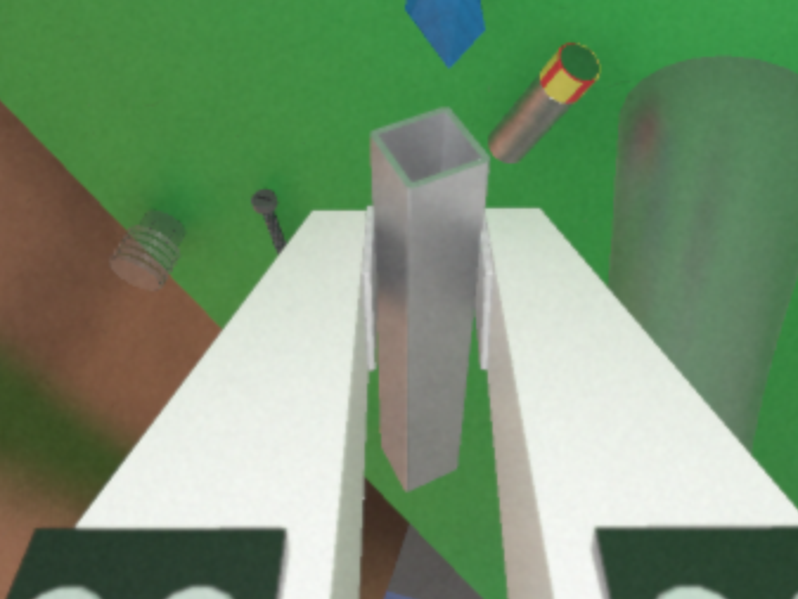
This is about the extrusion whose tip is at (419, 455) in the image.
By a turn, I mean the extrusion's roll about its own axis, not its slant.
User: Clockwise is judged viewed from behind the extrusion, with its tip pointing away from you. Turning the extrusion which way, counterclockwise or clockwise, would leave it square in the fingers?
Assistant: Clockwise
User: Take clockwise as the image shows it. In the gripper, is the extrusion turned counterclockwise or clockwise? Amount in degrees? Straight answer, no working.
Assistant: Counterclockwise, 26°
